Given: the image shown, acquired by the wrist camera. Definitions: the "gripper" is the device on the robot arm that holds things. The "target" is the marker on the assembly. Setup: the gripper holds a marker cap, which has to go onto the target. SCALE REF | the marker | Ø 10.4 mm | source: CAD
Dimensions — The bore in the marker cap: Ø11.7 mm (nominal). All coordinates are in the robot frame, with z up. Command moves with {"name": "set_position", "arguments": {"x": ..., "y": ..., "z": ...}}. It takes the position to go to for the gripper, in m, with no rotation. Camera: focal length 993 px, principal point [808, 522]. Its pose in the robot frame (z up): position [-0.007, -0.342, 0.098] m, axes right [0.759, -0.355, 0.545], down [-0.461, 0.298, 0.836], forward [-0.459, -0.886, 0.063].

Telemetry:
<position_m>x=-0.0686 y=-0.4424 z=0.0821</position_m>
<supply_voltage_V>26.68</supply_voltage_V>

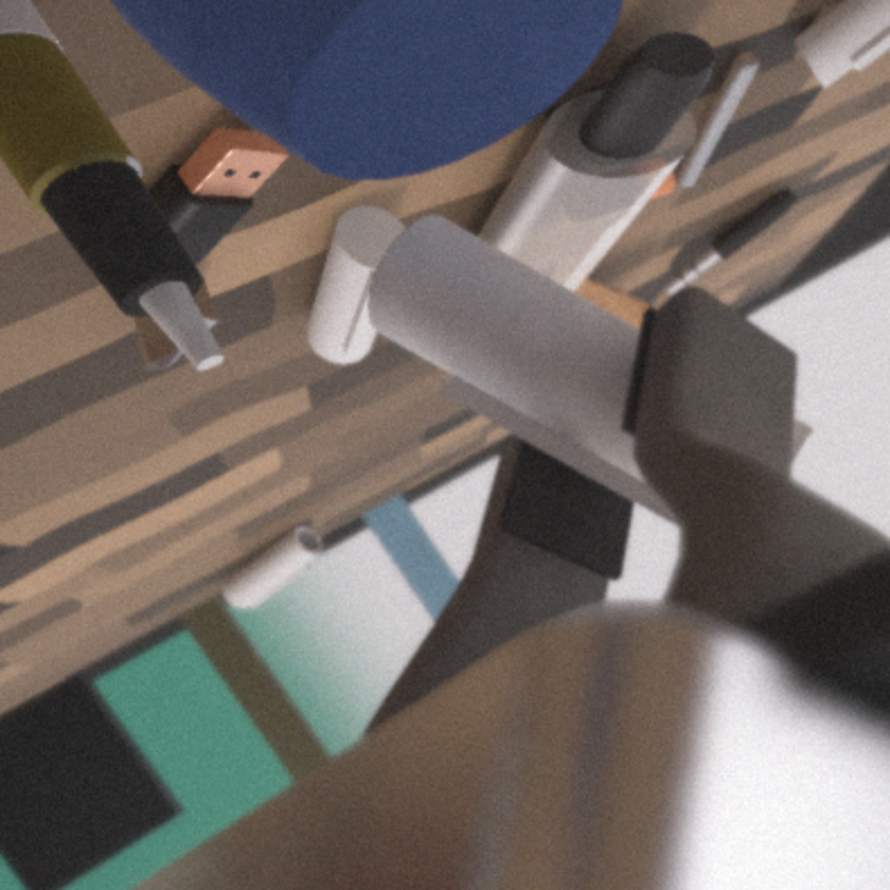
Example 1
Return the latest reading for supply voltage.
26.68 V
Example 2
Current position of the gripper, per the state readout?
x=-0.0686 y=-0.4424 z=0.0821
